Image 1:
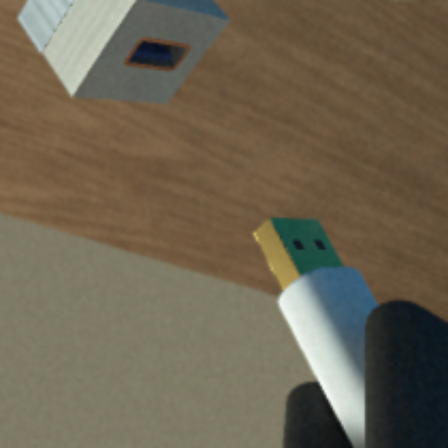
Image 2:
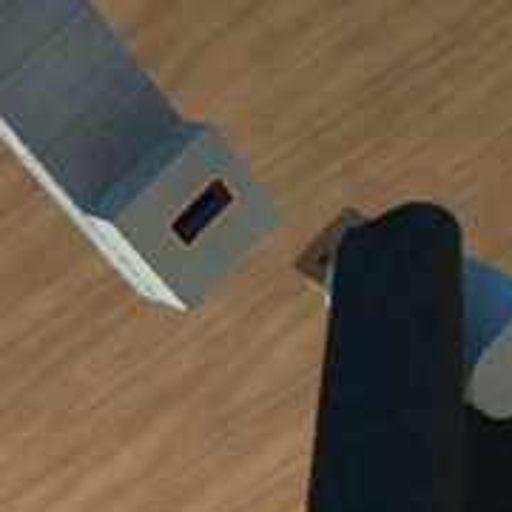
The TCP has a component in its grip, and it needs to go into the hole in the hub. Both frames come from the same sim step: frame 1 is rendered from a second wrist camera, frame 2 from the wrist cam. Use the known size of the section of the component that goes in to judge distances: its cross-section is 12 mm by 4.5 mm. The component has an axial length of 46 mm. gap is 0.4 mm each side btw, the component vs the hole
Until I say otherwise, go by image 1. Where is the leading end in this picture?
(286, 225)
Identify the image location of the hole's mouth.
(158, 54)
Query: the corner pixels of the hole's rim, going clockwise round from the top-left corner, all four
(142, 40), (188, 48), (173, 68), (127, 61)
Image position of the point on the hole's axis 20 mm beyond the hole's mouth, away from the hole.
(213, 125)
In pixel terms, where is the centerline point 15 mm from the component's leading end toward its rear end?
(326, 300)
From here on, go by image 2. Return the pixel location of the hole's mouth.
(202, 211)
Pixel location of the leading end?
(326, 244)
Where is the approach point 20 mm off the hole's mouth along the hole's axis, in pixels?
(253, 223)
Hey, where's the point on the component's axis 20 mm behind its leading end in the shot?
(399, 287)
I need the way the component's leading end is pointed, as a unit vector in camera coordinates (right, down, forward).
[-0.55, -0.23, 0.80]
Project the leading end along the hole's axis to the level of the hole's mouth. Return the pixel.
(198, 215)
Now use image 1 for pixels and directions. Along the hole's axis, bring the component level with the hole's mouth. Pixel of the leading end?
(154, 54)
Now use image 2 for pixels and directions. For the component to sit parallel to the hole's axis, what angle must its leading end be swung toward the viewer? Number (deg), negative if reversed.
0.3
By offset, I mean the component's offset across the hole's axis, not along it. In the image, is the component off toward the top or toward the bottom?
Bottom
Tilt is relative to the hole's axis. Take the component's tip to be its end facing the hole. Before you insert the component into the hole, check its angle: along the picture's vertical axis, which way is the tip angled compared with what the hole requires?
Up
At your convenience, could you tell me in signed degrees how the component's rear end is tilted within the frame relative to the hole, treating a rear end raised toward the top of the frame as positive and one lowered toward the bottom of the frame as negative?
-9.5°
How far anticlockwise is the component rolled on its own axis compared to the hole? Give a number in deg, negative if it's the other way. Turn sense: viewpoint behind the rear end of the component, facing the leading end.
4.5
